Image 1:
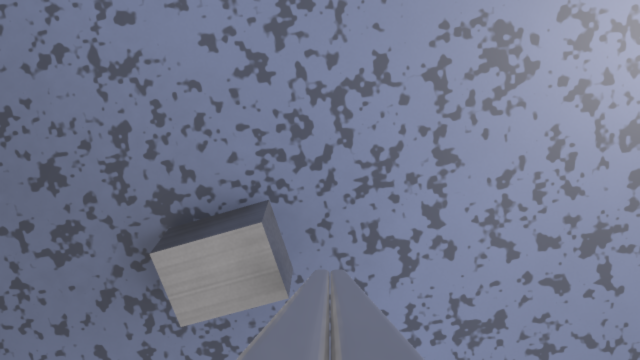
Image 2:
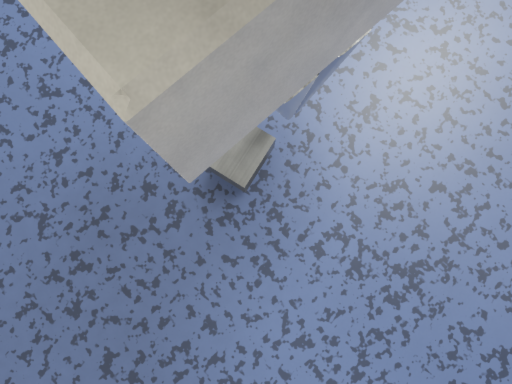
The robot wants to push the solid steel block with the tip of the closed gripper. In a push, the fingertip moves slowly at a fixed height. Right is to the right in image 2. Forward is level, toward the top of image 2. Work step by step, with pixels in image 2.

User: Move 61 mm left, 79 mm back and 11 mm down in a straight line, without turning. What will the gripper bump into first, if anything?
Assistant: Path of the gripper's tip: [283, 106] to [169, 255]
Height above the table: 32 mm to 21 mm
Nothing is in the way.
Answer: Nothing
